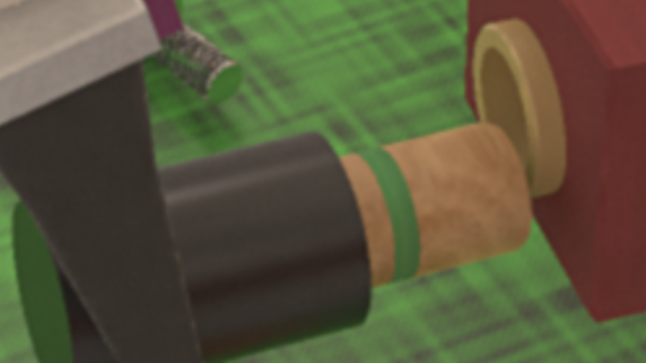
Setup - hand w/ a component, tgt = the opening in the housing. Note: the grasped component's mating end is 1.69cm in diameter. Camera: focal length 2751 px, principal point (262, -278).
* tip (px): (503, 185)
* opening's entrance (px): (504, 111)
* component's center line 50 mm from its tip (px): (137, 278)
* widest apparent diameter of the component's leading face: 125 px
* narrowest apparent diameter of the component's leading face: 45 px
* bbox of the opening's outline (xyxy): [480, 46, 529, 177]
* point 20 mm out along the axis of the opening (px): (359, 142)
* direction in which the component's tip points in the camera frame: [0.93, -0.18, 0.32]
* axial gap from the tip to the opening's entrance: 2.7 mm
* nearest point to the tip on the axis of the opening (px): (484, 115)
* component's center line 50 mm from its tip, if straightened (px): (129, 267)
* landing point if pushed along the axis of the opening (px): (523, 181)
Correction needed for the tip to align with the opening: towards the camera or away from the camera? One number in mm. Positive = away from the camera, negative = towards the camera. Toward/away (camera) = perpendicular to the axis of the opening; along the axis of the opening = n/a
+1.5
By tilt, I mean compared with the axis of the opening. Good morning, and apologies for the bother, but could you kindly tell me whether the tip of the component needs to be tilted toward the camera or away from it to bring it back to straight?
Toward
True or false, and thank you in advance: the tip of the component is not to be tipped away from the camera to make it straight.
True
